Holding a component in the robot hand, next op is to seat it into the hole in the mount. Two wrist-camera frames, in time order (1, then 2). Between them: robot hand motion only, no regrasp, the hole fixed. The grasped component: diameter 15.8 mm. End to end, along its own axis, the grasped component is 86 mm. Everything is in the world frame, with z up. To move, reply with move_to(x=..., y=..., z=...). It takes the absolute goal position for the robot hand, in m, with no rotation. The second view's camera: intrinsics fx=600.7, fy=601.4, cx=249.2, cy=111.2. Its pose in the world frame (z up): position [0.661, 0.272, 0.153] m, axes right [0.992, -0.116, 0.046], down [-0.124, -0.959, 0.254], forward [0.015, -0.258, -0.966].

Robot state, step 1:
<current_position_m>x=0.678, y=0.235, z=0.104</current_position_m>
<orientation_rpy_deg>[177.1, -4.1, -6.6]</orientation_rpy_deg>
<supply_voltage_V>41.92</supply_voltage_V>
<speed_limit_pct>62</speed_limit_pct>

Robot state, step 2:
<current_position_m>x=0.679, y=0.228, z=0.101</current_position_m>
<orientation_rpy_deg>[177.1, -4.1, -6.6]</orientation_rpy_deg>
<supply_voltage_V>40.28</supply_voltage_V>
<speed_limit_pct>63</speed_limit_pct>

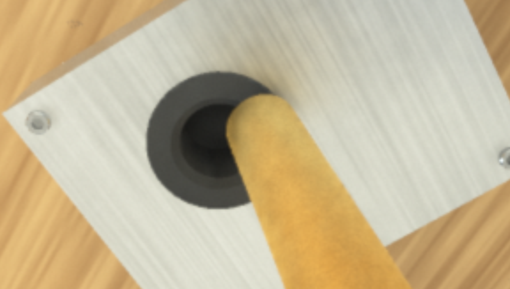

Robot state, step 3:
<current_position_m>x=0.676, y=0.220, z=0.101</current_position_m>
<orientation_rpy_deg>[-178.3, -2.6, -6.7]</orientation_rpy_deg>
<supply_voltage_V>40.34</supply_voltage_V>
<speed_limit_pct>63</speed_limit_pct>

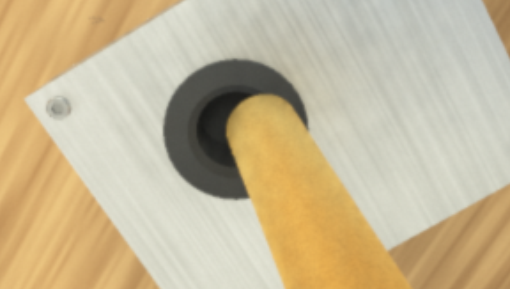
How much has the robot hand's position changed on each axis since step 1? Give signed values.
x=-0.002, y=-0.015, z=-0.003

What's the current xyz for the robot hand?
x=0.676, y=0.220, z=0.101
